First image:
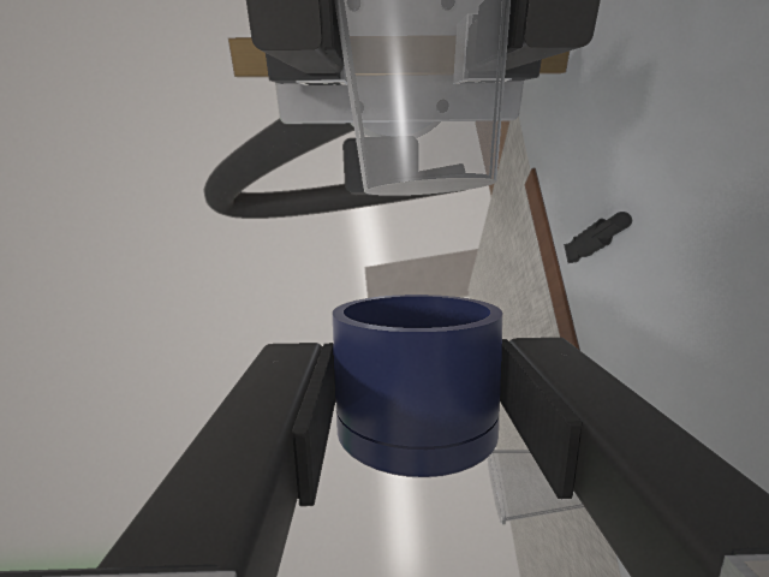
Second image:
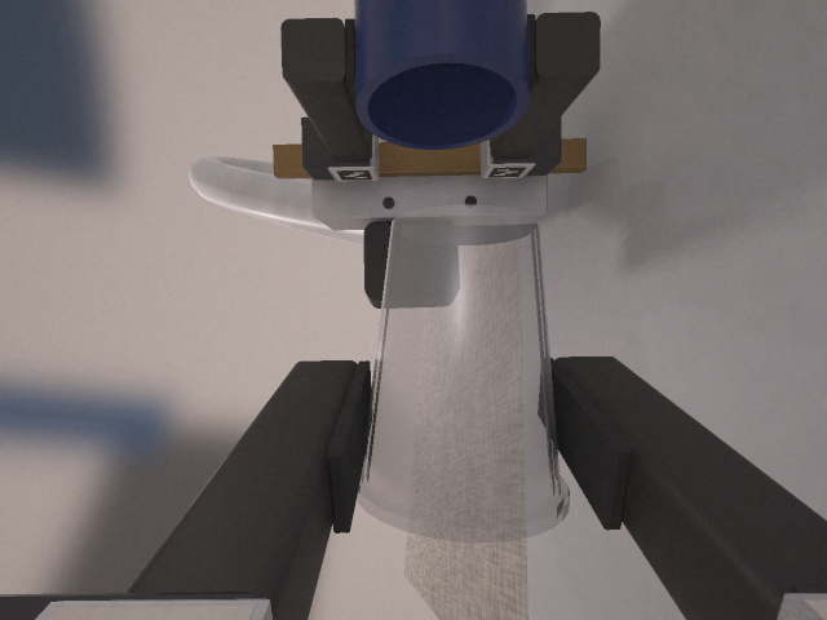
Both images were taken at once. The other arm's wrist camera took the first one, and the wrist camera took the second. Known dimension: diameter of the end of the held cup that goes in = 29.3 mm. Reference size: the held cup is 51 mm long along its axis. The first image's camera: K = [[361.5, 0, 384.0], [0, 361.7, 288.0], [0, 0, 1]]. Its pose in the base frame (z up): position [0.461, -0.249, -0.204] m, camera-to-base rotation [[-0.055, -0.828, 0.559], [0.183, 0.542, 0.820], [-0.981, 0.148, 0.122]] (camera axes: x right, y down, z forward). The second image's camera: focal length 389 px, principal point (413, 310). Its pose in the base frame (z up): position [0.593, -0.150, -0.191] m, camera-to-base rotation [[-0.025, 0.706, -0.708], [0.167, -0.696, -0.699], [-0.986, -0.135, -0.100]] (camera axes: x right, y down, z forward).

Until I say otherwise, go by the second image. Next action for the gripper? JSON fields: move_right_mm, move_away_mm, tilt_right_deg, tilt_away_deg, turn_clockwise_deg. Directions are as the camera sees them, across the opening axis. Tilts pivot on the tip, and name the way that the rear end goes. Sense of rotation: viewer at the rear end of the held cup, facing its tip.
{"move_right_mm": -4.1, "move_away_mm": 4.9, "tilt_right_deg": 2, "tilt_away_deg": 0, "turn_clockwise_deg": 0}
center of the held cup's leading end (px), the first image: (428, 187)
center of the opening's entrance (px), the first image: (415, 309)
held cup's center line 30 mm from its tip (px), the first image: (423, 43)
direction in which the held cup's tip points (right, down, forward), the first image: [0.06, 0.99, 0.16]
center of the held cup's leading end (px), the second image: (463, 226)
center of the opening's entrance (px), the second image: (441, 112)
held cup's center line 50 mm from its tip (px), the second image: (457, 476)
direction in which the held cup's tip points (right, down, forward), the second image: [0.03, -1.00, 0.04]
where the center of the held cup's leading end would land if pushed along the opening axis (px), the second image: (460, 97)
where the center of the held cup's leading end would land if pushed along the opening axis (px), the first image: (428, 304)
